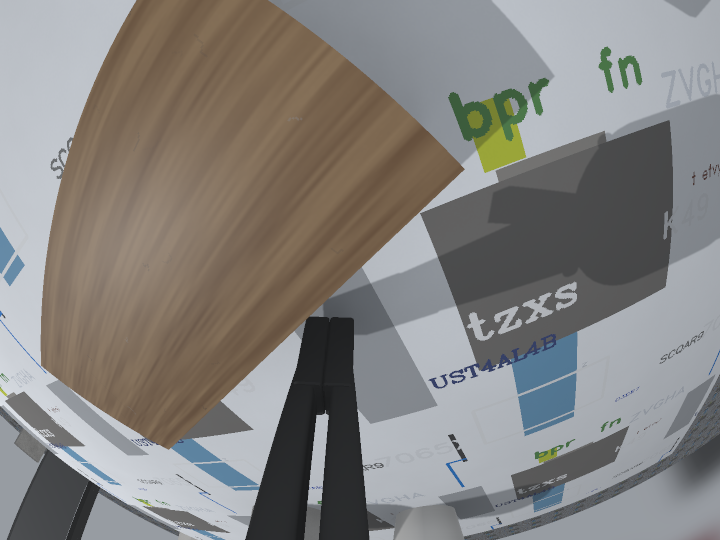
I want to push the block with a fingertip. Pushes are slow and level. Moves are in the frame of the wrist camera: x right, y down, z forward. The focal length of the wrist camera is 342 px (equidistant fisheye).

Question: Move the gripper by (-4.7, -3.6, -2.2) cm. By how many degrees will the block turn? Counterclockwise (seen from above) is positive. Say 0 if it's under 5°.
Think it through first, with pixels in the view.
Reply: The push goes from (330, 333) to (179, 228).
In the view, it goes mostly left.
The center of mass is at (174, 266). Projected to the push's height, it's at (195, 241).
The push's line passes through the center of mass.
Pushing left, through the center of mass, slides it with almost no turn.
Answer: 0

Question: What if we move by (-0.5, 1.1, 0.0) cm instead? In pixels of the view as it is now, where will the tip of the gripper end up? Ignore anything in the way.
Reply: (317, 363)

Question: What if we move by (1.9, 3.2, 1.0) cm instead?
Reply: (380, 405)

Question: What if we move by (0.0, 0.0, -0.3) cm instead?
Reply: (330, 335)
